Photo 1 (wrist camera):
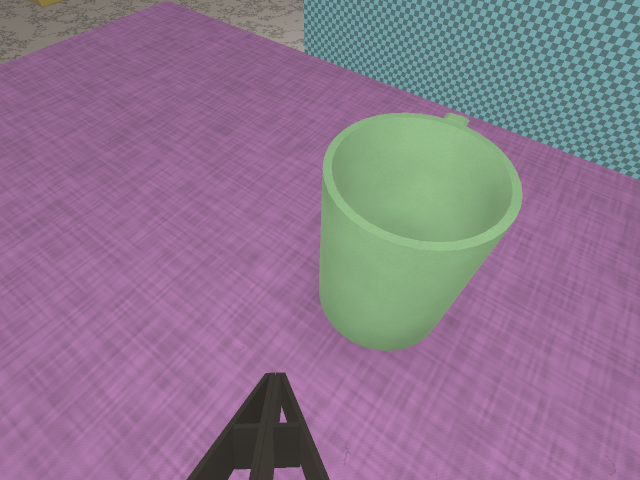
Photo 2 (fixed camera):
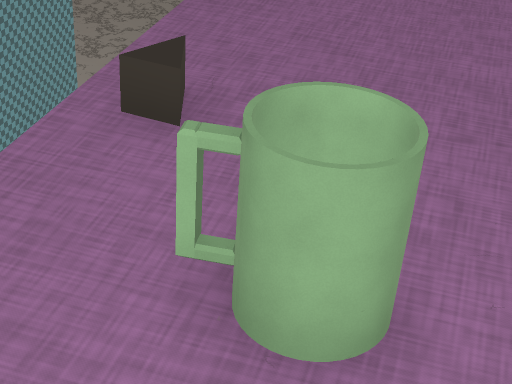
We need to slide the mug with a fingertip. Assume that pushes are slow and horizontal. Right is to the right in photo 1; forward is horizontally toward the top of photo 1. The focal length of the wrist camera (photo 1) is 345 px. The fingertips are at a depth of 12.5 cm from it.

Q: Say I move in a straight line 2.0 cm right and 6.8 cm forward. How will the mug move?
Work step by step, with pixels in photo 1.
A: The push goes from [275, 389] to [328, 239].
In photo 1, it goes mostly up.
The center of mass is at [397, 242]. Projected to the push's height, it's at [403, 225].
The push's line passes left of the center of mass.
Pushing up, left of the center of mass, turns it clockwise.
Answer: It slides, and turns clockwise by about 10° (seen from above).

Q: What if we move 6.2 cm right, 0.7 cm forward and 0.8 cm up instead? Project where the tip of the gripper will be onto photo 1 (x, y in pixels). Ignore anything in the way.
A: [449, 364]

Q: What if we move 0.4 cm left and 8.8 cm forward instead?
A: [281, 205]
